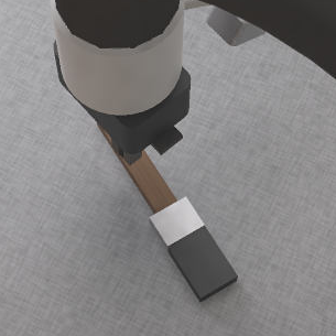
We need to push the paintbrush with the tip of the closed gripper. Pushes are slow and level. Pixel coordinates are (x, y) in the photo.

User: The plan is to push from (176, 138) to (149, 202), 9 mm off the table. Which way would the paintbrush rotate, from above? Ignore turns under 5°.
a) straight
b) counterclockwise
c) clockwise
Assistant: b
